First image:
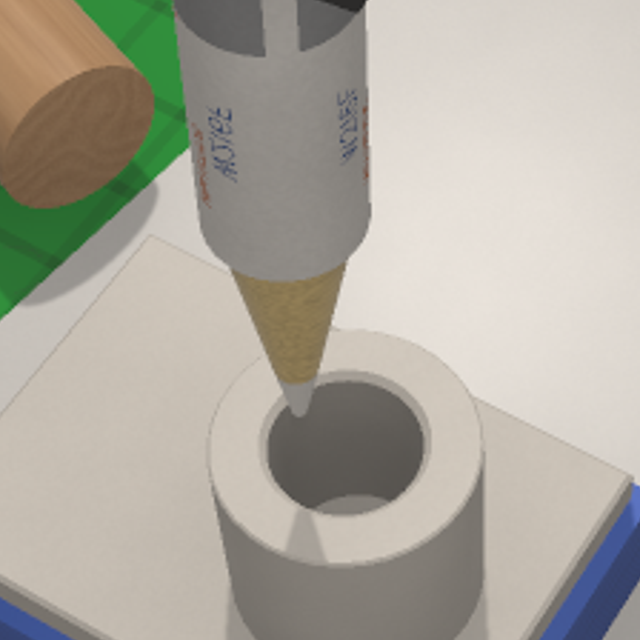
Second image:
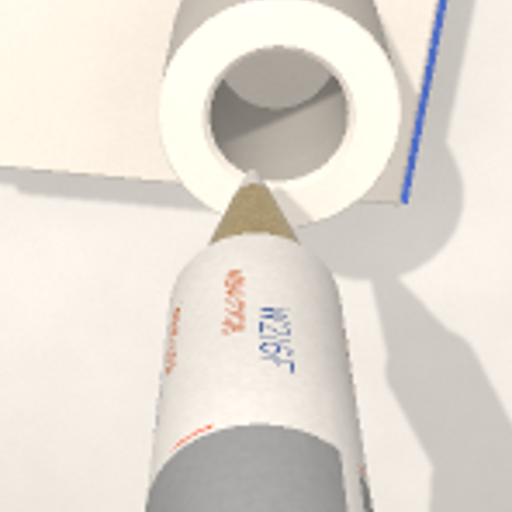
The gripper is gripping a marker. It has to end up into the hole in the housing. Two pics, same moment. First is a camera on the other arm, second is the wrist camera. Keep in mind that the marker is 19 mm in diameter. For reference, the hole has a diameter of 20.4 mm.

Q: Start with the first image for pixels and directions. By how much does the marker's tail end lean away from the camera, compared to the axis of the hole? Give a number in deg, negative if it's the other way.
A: 1.4
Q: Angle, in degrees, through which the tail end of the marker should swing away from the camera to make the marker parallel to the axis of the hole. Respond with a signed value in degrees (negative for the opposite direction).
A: -1.4
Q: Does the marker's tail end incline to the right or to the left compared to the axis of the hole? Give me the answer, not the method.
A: right
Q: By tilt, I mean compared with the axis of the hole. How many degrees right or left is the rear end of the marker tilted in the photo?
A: 1.8° right.
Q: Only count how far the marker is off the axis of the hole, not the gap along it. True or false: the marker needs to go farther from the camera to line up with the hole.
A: True
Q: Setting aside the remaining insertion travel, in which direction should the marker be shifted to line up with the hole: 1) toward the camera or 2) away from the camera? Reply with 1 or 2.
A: 2
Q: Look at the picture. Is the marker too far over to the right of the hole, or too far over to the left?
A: left
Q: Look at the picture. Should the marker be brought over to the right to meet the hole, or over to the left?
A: right
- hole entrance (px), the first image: (344, 442)
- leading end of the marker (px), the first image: (299, 410)
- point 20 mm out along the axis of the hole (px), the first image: (336, 356)
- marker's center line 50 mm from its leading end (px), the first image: (280, 148)
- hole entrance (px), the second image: (279, 120)
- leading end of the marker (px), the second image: (252, 175)
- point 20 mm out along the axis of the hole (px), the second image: (280, 178)
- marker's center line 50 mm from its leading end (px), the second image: (256, 363)
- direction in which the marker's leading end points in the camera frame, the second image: [0.02, -0.50, 0.87]
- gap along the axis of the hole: 10.8 mm
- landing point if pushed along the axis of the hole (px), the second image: (253, 144)
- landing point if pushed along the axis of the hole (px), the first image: (305, 455)
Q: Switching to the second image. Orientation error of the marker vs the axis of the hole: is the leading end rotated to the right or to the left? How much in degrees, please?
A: left, 0.8 degrees
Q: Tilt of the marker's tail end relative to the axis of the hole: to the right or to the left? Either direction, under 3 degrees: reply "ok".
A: ok
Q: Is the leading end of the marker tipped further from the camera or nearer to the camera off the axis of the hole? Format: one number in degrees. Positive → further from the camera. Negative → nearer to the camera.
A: 2.1
